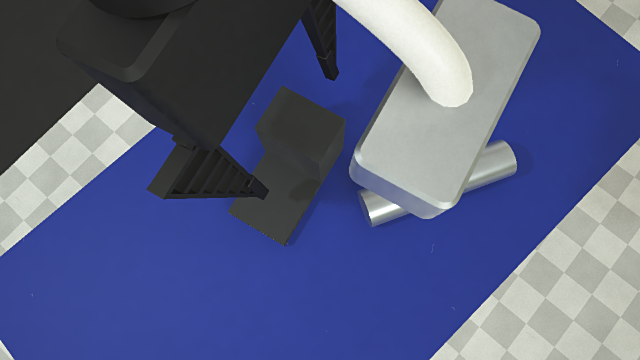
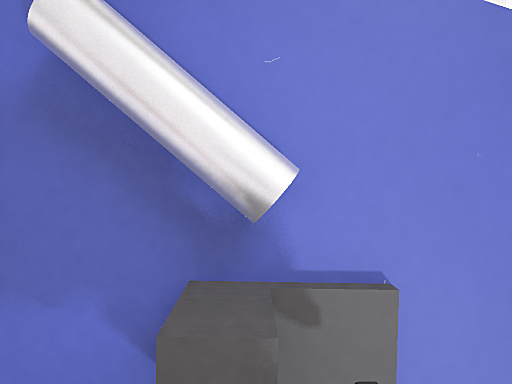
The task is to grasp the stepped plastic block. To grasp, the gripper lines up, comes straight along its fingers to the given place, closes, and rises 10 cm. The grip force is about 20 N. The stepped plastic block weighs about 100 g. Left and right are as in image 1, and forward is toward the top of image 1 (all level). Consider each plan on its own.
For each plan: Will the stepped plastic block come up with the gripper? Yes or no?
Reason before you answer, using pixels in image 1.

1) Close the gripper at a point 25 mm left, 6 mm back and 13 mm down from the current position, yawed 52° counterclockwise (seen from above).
Open fingertips: [240, 94] and [285, 204]
Their height above the table: 25 mm
Way in: clear.
The fingers overlap it by 5 mm from their tips.
They only catch its edge, so the first finger pushes it aside.
Answer: No

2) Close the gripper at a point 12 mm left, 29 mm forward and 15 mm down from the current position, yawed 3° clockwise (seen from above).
Open fingertips: [249, 150] and [314, 54]
Their height above the table: 23 mm
Way in: clear.
Between the pads: nothing. They close 3 mm to the side of it.
Answer: No

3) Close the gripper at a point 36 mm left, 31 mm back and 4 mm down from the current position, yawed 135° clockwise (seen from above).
Open fingertips: [229, 119] and [259, 242]
Their height above the table: 34 mm
Way in: clear.
Between the pads: nothing. They close 8 mm to the side of it.
Answer: No

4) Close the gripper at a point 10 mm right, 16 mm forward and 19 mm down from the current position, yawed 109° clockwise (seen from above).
Open fingertips: [274, 78] and [355, 163]
Their height above the table: 19 mm
Way in: clear.
The fingers overlap it by 28 mm from their tips.
They meet a corner or a slope.
That's too steep for friction to hold.
Answer: No

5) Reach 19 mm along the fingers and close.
Open fingertips: [275, 197] and [335, 94]
Their height above the table: 20 mm
Way in: clear.
The fingers overlap it by 42 mm from their tips.
Width at the pads: 32 mm
Once gripped, the pads press on it head-on.
Weight: about 100 g
Center of mass: [297, 151]
The pads can hold that.
Answer: Yes

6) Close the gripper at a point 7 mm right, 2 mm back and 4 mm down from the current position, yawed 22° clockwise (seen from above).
Open fingertips: [258, 176] and [358, 98]
Their height above the table: 34 mm
Way in: clear.
The fingers overlap it by 27 mm from their tips.
Width at the pads: 37 mm
Once gripped, the pads press on it about 10° from head-on.
Weight: about 100 g
Center of mass: [297, 151]
The pads can hold that.
Answer: Yes

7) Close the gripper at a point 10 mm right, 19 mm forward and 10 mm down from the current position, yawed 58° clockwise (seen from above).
Open fingertips: [251, 114] and [375, 106]
Their height above the table: 28 mm
Way in: clear.
The fingers overlap it by 27 mm from their tips.
They meet a corner or a slope.
That's too steep for friction to hold.
Answer: No
